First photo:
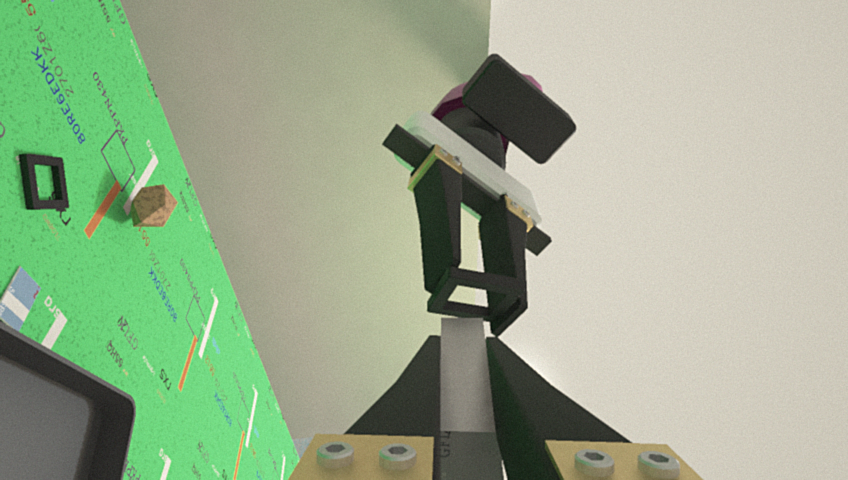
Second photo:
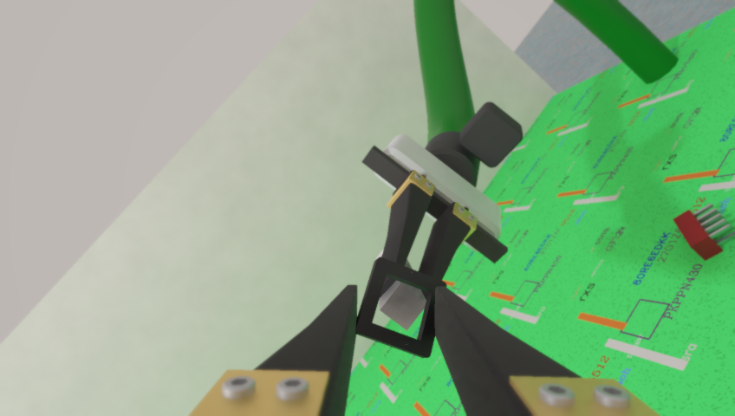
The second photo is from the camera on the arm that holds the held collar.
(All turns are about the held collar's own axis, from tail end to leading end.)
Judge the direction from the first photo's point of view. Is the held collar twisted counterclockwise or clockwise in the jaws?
counterclockwise
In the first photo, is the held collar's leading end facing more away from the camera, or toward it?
toward
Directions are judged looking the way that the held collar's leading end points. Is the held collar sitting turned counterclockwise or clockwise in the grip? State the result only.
clockwise
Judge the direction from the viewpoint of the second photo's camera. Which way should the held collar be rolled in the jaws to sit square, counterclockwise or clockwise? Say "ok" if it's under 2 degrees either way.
counterclockwise
